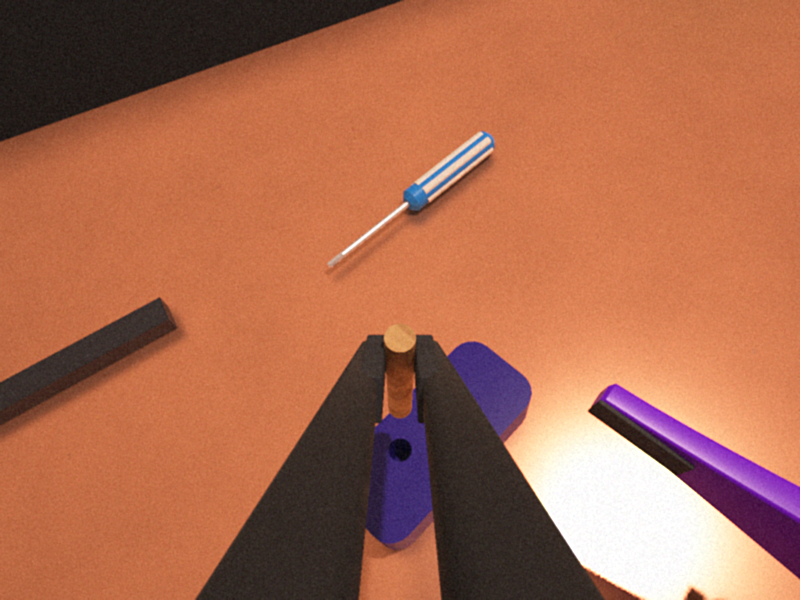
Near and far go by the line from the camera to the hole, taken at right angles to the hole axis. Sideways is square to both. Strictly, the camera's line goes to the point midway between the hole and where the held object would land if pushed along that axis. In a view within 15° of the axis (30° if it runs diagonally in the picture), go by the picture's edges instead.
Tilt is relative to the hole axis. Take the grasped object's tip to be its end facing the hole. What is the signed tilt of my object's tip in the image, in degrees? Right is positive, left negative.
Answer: -5.8°
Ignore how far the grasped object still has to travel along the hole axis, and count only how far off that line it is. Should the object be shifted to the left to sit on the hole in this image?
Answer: Yes
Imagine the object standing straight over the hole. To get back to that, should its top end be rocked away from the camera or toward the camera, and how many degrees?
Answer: Away from the camera, 2.9 degrees.
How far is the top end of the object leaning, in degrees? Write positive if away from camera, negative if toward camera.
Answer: -2.9°
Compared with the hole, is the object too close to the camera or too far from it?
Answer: Too far
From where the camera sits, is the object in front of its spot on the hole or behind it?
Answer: behind
